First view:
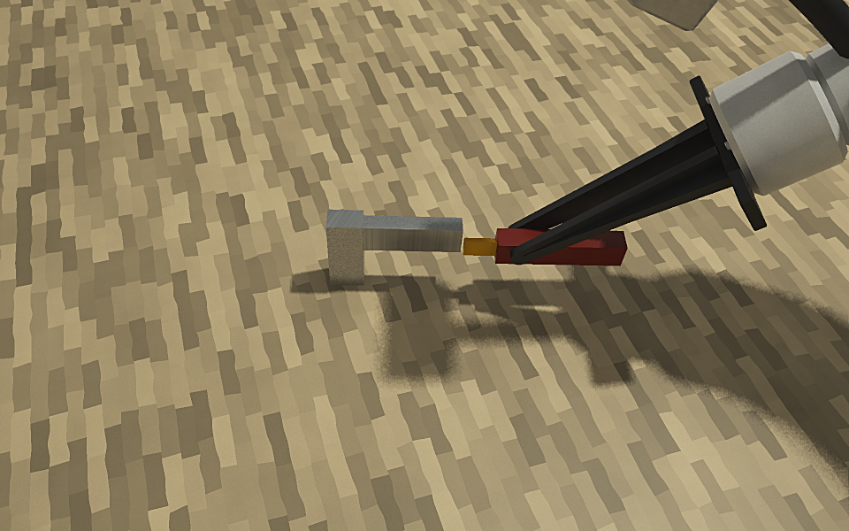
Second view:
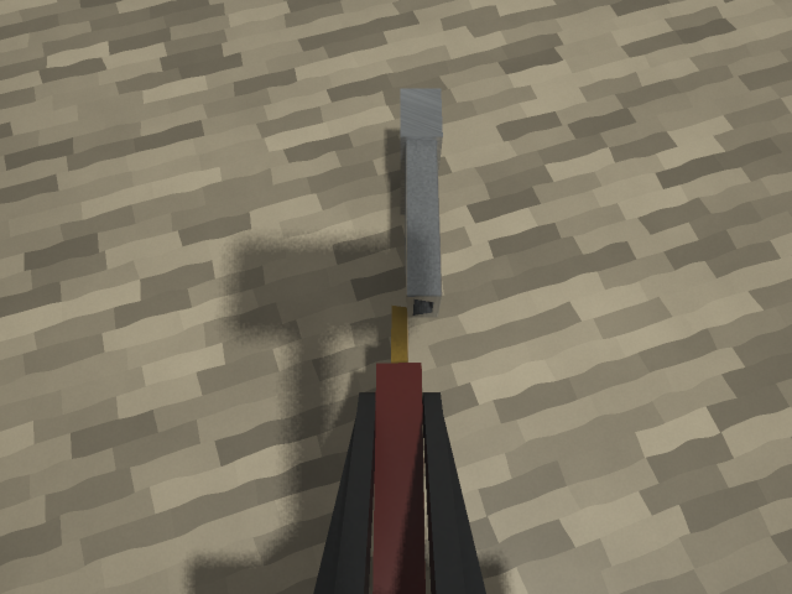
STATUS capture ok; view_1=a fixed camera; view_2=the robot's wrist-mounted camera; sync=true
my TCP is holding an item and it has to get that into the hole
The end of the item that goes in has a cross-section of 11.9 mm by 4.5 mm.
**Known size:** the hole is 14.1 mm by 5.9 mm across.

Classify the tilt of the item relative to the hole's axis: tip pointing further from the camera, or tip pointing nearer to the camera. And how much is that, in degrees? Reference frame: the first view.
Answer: 0°
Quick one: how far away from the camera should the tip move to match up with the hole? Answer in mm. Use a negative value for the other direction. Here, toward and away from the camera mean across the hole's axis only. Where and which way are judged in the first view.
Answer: 4.2
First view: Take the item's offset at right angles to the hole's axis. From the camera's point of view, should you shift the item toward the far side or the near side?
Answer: The far side
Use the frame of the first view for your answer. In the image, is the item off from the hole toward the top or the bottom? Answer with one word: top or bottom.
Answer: bottom
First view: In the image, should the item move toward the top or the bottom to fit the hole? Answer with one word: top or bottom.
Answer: top
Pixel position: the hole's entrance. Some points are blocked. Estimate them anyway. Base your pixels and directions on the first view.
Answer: [461, 235]
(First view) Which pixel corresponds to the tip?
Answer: [463, 245]
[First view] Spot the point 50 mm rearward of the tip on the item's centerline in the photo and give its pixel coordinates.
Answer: [552, 247]
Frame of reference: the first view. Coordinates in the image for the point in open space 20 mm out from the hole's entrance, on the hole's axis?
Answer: [496, 236]
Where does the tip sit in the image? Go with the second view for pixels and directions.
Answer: [400, 311]
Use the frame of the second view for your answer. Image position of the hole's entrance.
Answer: [423, 307]
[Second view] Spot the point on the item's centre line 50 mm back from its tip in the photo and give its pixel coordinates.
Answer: [400, 485]
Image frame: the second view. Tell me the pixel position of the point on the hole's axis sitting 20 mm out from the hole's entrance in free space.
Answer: [424, 371]
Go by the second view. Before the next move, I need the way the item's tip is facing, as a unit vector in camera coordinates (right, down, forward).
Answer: [0.00, -0.92, 0.39]
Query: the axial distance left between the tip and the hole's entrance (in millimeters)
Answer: 1.1 mm
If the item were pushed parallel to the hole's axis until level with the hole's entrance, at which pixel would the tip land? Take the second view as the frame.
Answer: [400, 308]
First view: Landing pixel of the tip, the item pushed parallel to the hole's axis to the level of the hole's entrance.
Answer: [461, 245]
